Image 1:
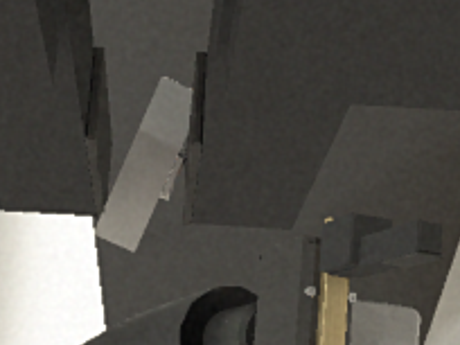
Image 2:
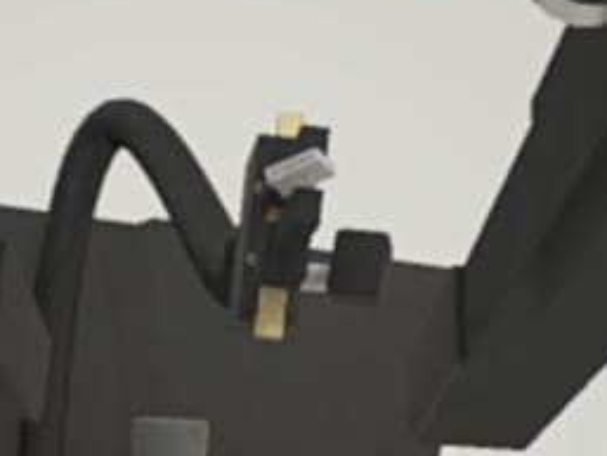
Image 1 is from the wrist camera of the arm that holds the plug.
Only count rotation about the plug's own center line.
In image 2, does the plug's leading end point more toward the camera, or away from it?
Toward

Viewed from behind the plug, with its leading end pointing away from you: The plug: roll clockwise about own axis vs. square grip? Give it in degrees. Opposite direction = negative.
20

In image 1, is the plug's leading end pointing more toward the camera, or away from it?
Away
